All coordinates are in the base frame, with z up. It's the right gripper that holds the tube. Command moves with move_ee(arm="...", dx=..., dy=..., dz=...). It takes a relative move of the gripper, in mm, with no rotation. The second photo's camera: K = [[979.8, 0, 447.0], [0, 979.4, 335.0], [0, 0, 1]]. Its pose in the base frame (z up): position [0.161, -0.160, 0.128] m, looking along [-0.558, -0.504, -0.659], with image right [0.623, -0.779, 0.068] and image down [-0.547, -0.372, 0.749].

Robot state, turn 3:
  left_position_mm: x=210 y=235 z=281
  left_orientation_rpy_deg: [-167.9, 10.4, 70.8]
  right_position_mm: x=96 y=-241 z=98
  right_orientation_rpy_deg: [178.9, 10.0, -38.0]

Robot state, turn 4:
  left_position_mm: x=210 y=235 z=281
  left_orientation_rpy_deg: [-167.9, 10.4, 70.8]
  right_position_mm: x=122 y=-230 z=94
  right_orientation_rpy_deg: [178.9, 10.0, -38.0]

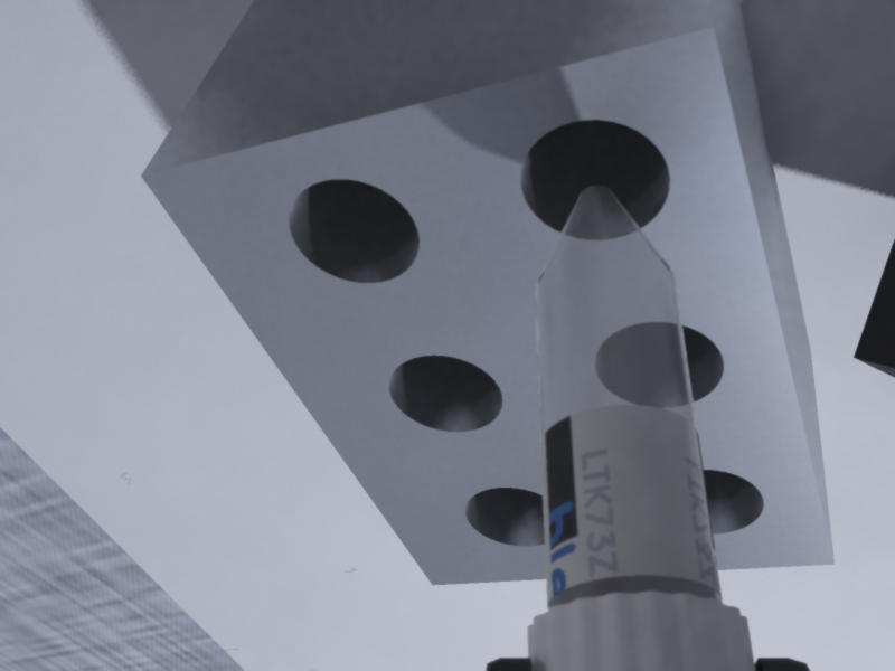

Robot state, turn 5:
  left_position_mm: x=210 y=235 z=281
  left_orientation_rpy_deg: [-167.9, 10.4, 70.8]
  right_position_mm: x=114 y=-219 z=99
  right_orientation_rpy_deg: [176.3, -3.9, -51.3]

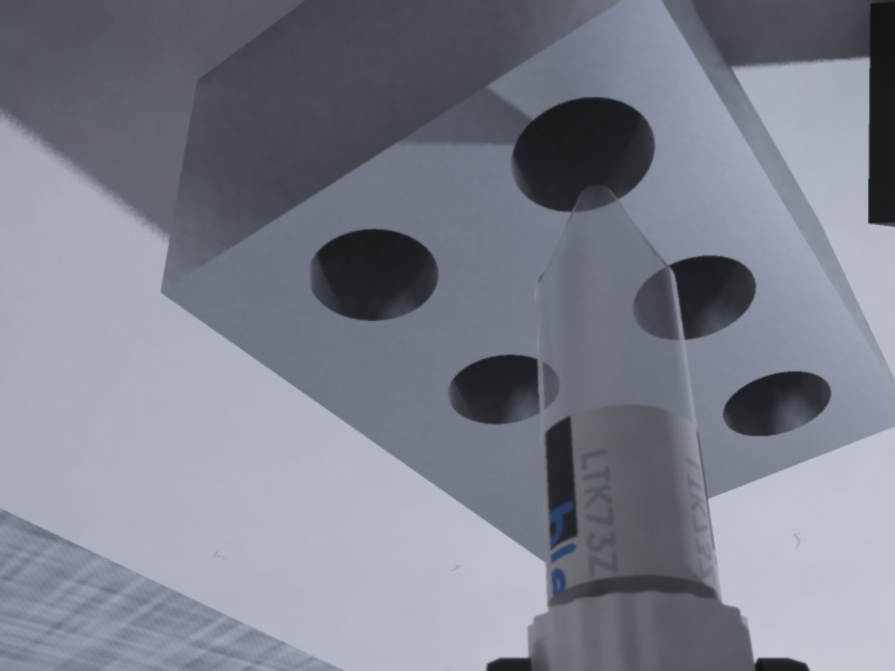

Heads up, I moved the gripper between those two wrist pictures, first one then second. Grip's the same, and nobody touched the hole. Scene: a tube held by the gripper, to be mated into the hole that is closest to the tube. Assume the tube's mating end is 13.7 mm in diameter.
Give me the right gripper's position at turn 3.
x=96 y=-241 z=98

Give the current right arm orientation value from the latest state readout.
[176.3, -3.9, -51.3]

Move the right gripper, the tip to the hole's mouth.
move_ee(arm="right", dx=0, dy=0, dz=-6)

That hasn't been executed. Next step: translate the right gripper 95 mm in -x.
move_ee(arm="right", dx=-95, dy=0, dz=0)
